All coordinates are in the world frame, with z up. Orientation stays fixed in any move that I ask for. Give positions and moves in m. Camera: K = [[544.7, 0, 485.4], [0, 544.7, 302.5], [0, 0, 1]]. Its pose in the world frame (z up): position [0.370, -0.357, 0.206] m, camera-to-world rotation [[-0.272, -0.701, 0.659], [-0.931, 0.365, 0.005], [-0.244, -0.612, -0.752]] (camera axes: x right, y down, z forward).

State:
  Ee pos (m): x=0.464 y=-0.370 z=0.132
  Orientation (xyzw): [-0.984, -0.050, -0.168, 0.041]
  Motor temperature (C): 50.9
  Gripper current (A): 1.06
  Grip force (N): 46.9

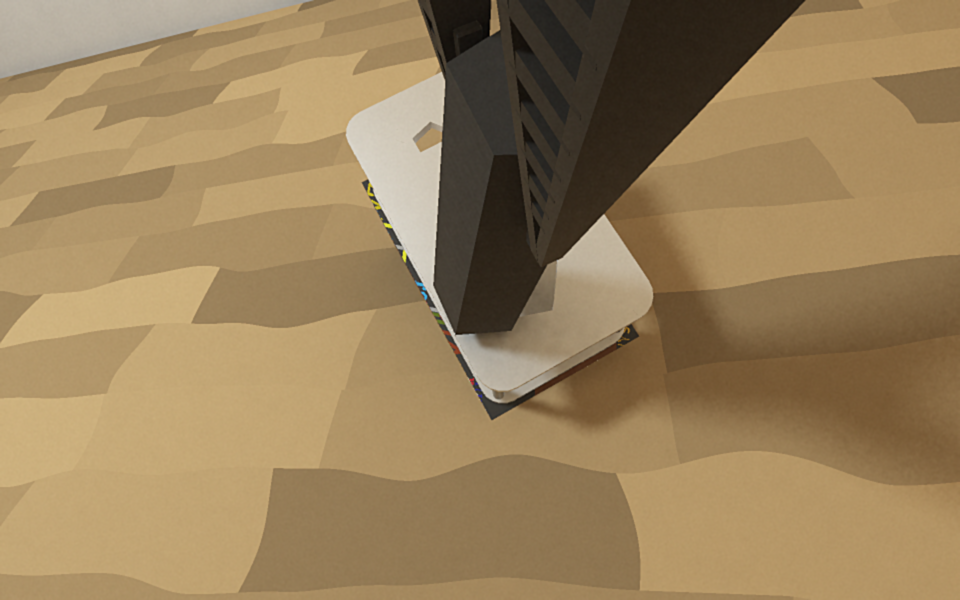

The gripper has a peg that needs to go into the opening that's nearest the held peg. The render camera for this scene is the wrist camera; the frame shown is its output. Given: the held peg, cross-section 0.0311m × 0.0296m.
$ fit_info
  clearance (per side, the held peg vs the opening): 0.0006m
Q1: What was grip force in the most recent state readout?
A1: 46.9 N

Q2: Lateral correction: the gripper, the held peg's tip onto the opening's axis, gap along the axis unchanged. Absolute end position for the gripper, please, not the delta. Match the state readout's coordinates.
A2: x=0.467 y=-0.385 z=0.132
